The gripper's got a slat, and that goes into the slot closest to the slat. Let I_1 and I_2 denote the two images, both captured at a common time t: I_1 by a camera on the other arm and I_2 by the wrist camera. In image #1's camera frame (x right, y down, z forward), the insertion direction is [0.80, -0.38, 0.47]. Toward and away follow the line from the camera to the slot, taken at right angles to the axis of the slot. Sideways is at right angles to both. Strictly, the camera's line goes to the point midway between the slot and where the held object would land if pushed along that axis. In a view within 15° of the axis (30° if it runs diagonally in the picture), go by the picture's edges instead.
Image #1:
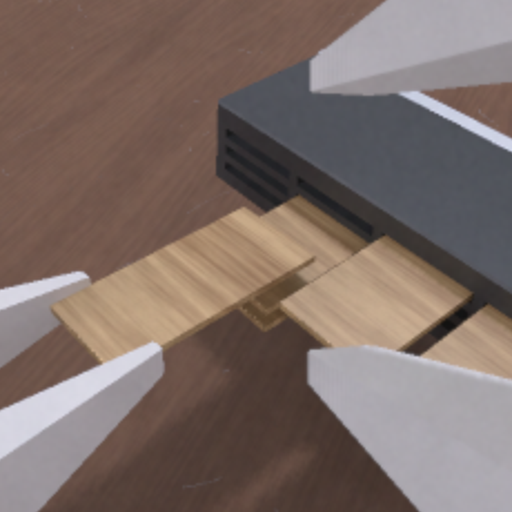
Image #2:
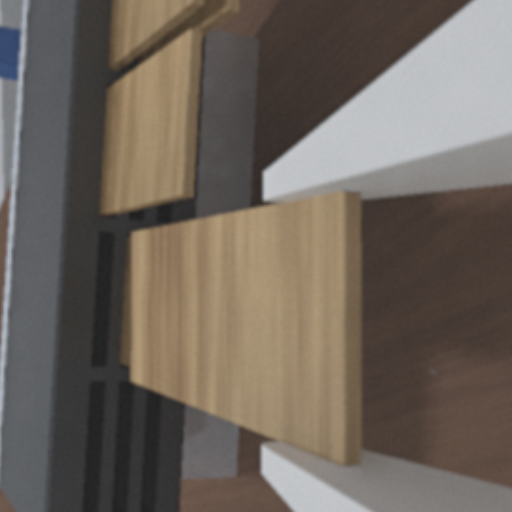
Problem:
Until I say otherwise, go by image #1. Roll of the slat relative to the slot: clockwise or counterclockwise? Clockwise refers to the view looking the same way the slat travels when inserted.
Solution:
Counterclockwise

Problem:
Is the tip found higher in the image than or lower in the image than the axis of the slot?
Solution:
Higher

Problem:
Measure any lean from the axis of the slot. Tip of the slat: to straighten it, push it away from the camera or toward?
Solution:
Toward

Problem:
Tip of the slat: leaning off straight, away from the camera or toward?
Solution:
Away

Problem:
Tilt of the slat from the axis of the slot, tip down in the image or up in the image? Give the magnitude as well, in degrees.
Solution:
Down, 1.2°

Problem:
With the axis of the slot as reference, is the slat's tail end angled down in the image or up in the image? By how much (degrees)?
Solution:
Up, 1.2°
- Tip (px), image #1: (278, 233)
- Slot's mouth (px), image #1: (333, 205)
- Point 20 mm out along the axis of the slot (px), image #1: (295, 227)
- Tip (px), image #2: (136, 306)
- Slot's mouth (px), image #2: (102, 299)
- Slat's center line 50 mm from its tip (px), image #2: (229, 315)
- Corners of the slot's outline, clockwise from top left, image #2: (98, 230), (114, 232), (107, 367), (90, 367)
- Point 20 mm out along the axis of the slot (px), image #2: (128, 301)
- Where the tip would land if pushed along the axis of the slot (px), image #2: (100, 302)
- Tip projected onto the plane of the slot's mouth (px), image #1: (331, 202)
